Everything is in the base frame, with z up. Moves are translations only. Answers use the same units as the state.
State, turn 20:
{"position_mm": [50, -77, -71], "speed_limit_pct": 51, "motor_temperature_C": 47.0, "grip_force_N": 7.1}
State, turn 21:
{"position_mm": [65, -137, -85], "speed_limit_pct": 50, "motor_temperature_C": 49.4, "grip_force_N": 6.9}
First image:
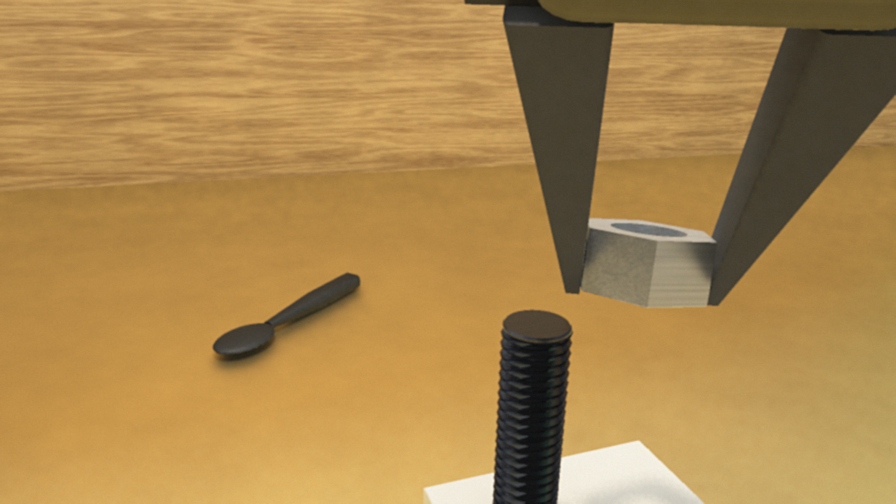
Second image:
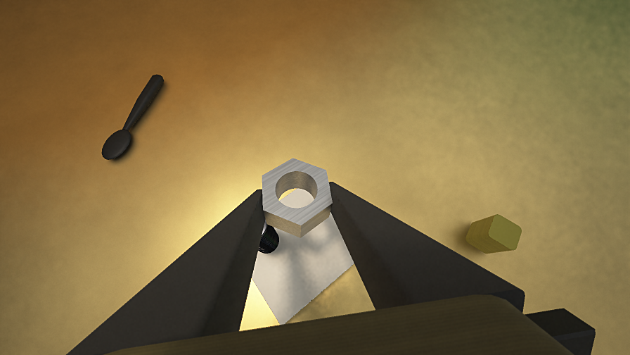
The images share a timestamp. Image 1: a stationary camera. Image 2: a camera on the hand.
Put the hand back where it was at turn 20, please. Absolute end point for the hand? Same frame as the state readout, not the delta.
[50, -77, -71]

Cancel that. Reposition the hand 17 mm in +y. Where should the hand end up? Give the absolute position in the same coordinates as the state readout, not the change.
[65, -120, -85]
